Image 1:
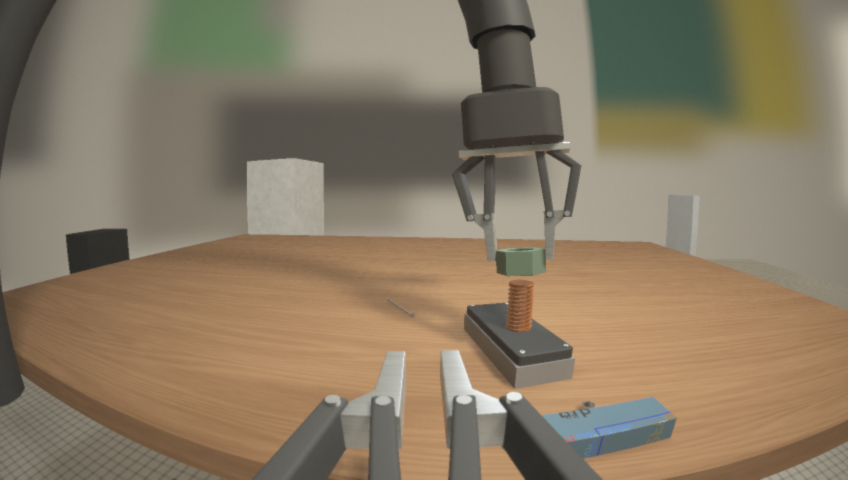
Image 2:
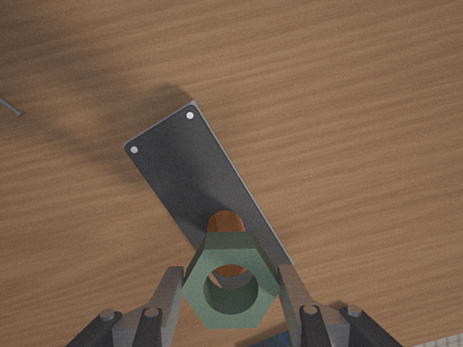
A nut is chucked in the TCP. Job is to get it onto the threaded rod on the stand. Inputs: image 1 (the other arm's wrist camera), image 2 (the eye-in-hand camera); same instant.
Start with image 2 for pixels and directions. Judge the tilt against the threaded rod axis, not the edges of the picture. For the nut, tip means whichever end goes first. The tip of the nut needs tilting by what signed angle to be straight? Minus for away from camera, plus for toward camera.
+4°

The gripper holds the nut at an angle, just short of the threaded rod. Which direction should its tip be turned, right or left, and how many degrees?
Left, 4 degrees

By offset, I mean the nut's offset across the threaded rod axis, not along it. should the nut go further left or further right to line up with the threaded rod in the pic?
further right

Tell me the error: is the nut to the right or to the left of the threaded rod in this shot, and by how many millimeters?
To the left, 0.9 millimeters

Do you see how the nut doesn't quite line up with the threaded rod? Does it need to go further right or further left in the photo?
It needs to go further right.
